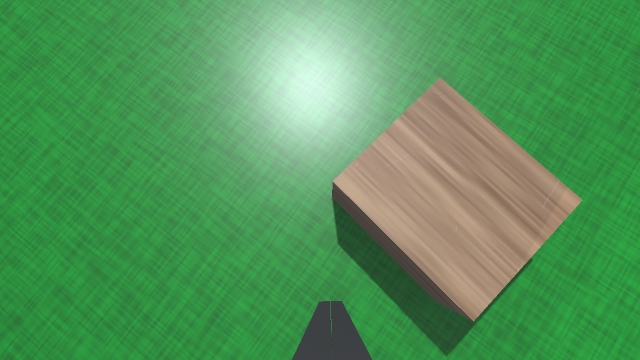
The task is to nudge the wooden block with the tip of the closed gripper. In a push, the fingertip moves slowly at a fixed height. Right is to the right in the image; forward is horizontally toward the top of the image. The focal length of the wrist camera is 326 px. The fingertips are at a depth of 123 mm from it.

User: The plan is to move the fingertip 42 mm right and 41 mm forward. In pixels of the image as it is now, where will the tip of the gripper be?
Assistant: (435, 202)

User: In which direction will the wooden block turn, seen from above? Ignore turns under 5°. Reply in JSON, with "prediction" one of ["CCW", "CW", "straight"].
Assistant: {"prediction": "straight"}

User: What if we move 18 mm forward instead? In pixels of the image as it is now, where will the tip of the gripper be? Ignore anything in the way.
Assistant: (330, 262)

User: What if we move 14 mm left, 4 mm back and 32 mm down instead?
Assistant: (301, 307)

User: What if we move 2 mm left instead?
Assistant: (325, 311)

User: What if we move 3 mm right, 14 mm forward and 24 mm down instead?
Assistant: (337, 268)

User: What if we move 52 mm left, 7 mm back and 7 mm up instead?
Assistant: (184, 336)

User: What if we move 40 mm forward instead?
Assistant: (331, 205)
